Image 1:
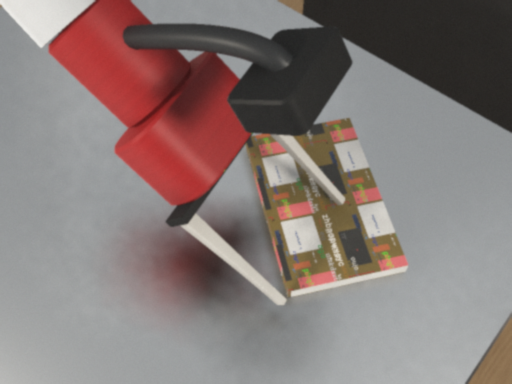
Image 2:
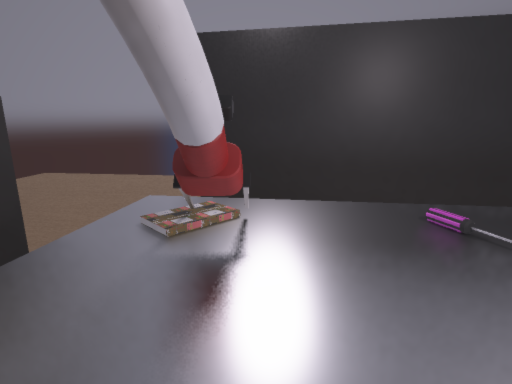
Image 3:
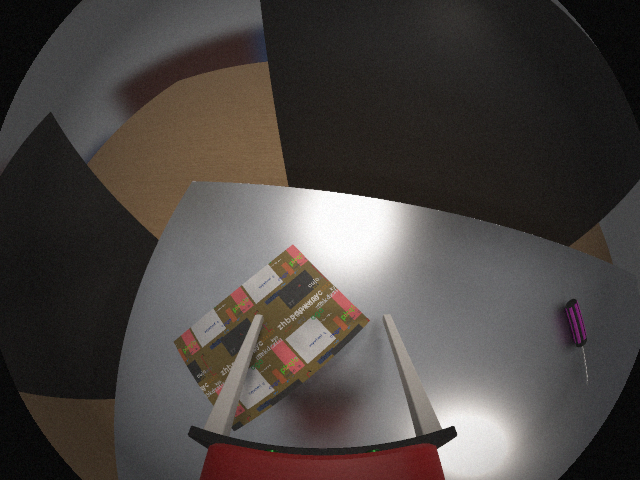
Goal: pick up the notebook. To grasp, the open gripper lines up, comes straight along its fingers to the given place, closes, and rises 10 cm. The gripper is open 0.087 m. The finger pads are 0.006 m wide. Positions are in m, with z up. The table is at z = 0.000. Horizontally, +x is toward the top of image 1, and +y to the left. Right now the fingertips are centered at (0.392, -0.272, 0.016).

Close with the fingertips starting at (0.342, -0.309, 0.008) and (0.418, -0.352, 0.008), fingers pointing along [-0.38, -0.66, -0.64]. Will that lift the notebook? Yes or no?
No
